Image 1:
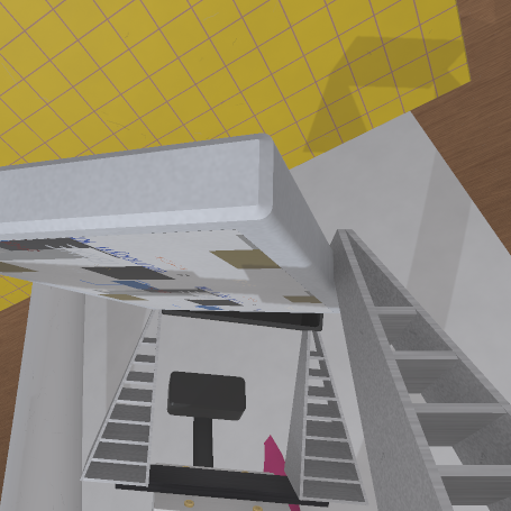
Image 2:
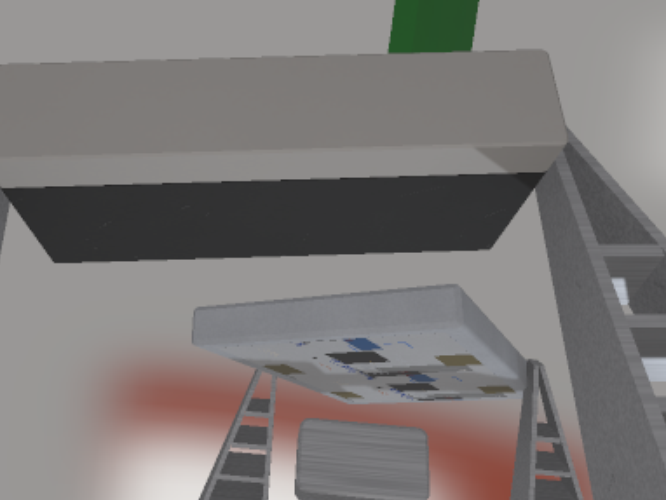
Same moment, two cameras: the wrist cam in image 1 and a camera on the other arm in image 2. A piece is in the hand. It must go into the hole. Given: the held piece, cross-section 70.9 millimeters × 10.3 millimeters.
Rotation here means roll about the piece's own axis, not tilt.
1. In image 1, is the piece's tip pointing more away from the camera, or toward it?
Away
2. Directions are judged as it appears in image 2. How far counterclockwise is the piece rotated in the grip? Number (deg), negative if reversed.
3.6
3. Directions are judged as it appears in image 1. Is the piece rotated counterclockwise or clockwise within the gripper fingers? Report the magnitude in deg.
3.6° clockwise
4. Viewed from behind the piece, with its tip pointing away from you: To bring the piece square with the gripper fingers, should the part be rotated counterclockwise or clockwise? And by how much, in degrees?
3.6° counterclockwise
